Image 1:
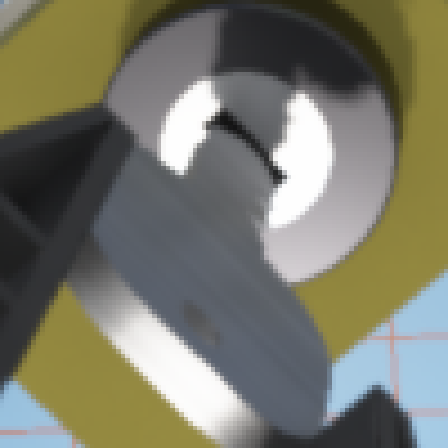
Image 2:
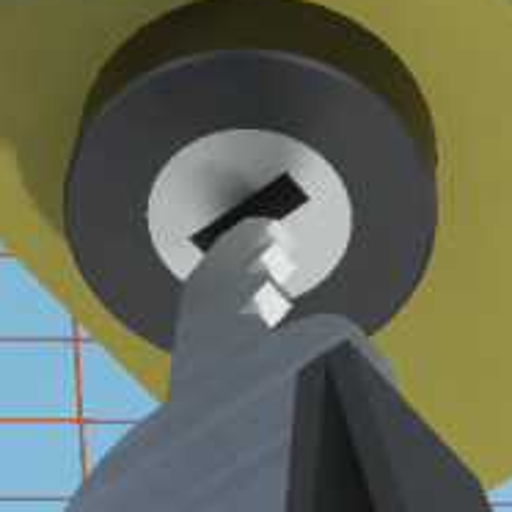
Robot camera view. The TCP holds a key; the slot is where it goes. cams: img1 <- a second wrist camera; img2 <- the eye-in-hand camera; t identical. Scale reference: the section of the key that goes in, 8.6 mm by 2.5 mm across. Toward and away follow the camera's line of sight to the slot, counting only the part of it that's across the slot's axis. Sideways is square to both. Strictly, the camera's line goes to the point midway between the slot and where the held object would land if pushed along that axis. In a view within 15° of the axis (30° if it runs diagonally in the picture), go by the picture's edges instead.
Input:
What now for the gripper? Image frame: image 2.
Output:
It's lined up and straight, so guide it straight in.
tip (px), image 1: (242, 160)
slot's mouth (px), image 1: (246, 151)
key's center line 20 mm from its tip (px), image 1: (214, 242)
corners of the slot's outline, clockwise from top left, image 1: (198, 125), (222, 104), (293, 177), (269, 197)
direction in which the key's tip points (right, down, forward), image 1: [0.00, -0.31, 0.95]
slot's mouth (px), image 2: (249, 218)
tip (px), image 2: (245, 238)
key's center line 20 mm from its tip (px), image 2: (226, 400)
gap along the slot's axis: 2.8 mm
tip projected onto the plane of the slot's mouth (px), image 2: (248, 218)
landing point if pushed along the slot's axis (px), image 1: (245, 150)
